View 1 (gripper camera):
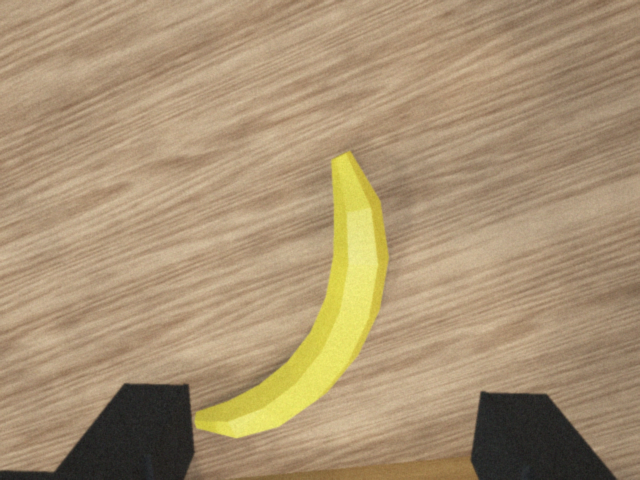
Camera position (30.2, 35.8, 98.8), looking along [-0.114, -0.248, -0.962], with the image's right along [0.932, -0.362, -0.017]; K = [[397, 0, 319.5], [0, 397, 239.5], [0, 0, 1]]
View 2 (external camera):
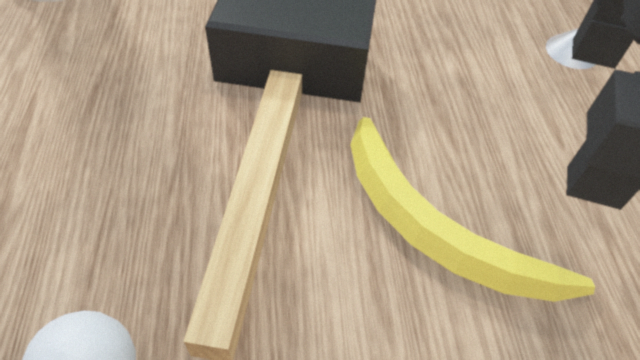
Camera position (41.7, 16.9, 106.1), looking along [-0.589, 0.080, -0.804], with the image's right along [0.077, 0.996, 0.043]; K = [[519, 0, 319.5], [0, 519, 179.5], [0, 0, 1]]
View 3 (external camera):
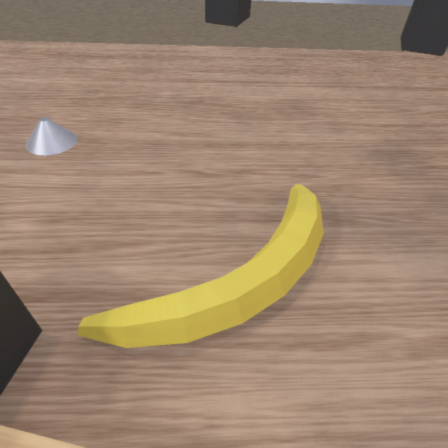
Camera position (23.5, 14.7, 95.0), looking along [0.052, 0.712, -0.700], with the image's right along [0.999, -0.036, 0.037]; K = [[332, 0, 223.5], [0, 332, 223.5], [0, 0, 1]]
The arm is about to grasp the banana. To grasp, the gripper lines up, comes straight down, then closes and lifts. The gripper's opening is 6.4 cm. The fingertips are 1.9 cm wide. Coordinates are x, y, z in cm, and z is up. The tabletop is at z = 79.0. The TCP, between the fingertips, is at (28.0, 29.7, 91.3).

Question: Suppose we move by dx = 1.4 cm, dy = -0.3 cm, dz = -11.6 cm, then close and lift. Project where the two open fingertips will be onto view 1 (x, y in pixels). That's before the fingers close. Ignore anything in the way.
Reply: (293, 253) and (420, 256)

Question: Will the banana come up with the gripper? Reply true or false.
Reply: true

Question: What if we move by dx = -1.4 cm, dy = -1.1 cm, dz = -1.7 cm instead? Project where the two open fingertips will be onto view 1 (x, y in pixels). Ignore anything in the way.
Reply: (185, 420) and (414, 426)

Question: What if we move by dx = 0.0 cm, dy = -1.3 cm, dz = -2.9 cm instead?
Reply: (242, 386) and (452, 391)

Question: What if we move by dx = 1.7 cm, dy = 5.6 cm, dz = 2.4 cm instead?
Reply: (60, 169) and (558, 178)
